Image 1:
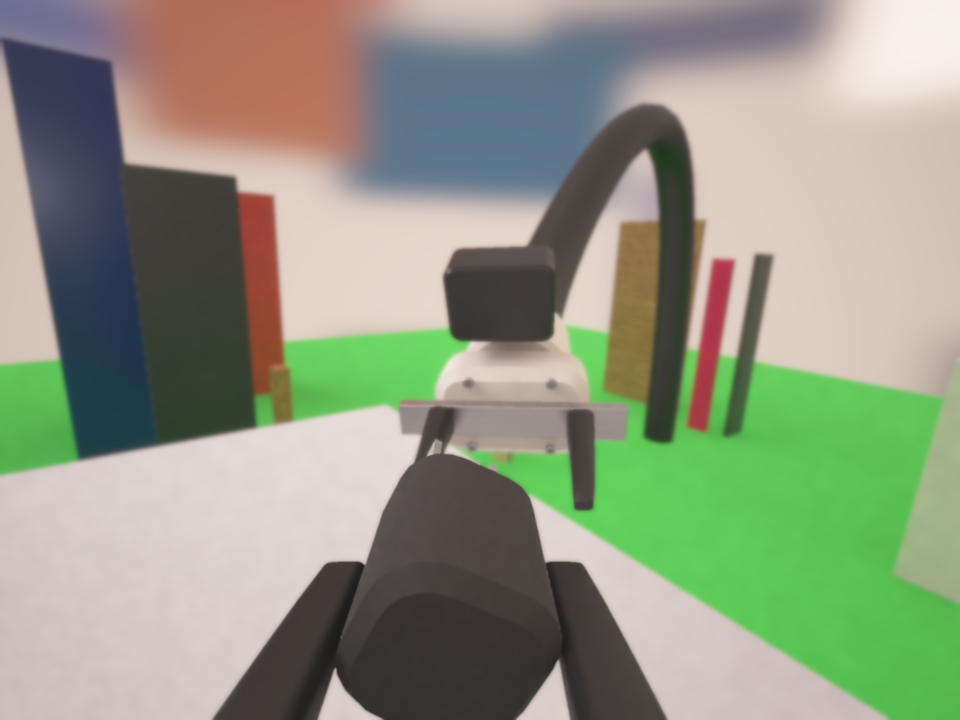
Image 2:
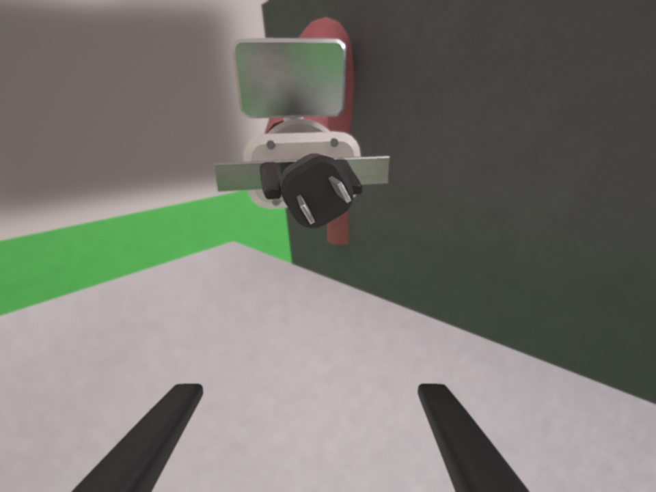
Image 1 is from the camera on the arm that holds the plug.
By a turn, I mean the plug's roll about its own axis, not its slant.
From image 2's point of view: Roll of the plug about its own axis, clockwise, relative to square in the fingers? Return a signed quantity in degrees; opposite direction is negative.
-27

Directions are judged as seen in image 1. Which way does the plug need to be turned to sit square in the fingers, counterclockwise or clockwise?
counterclockwise

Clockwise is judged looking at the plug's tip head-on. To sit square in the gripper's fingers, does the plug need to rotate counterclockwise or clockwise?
clockwise

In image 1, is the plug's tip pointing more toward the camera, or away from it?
away
